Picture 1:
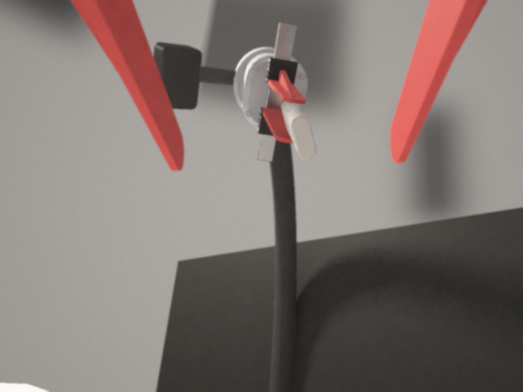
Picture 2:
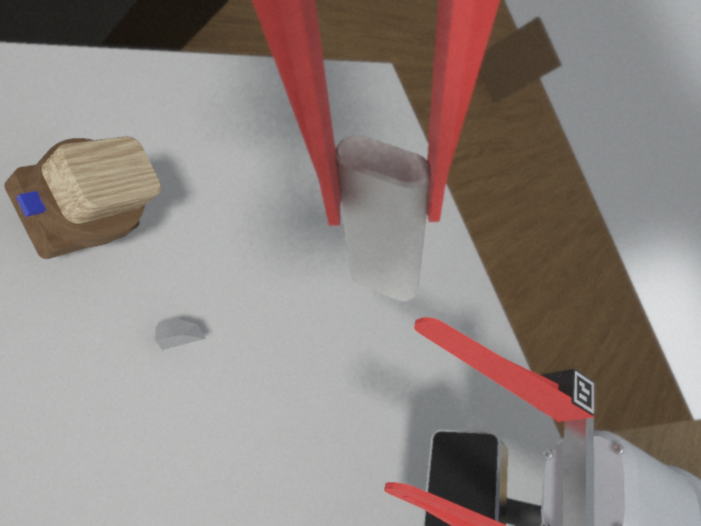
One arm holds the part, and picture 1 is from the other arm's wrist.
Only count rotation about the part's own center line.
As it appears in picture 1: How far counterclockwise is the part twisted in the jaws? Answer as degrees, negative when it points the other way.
26
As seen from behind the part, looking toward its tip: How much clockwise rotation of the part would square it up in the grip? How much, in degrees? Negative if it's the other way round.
-26
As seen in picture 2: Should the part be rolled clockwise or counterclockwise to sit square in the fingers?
counterclockwise
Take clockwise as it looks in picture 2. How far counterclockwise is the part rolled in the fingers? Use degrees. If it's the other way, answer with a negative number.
-26
